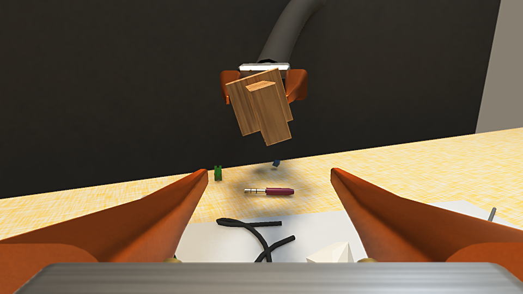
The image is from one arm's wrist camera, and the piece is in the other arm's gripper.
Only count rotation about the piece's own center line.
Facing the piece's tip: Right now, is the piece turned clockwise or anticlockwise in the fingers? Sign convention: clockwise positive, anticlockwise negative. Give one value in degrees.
-16

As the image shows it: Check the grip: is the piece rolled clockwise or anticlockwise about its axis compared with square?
anticlockwise

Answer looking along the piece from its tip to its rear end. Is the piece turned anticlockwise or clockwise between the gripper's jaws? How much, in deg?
16° anticlockwise
